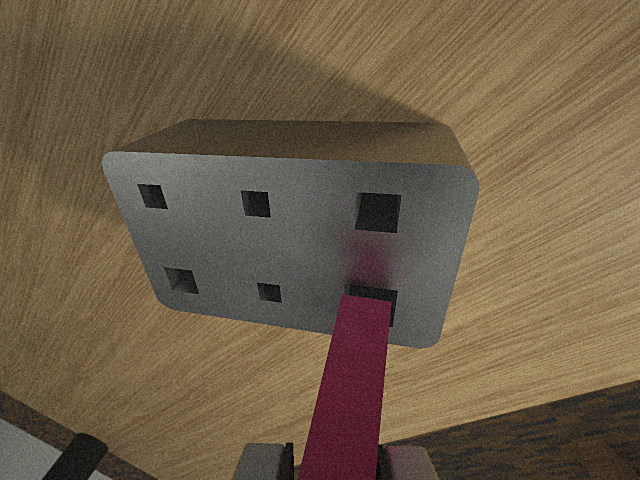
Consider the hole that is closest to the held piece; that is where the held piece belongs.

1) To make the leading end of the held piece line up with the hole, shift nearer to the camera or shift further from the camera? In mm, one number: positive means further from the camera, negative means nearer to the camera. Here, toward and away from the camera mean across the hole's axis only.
0

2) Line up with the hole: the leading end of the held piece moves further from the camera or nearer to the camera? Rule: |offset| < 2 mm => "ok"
ok

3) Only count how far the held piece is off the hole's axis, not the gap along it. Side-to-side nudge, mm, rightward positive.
1 mm

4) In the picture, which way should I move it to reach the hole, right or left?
right

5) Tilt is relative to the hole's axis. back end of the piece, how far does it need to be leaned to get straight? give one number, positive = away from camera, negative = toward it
-8°

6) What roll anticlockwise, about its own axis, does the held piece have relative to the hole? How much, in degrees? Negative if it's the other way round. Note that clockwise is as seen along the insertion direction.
0

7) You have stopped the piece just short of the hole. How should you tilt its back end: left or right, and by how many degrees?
Right, 2°

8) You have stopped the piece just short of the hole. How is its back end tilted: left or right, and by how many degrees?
Left, 2°

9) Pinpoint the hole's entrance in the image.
[369, 306]

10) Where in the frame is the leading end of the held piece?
[365, 312]

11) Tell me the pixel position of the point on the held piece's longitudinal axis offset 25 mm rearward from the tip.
[356, 368]

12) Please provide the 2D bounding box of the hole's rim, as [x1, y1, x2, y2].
[343, 284, 398, 327]

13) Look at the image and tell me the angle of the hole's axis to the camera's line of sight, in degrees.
45°

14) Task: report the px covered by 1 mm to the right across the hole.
2.4

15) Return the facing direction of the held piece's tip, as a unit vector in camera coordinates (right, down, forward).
[0.25, -0.64, 0.72]

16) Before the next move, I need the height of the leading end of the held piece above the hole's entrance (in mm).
4 mm

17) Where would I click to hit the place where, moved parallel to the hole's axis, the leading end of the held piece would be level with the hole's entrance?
[366, 305]

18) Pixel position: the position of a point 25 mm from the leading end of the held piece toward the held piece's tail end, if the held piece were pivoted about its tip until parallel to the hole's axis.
[359, 363]
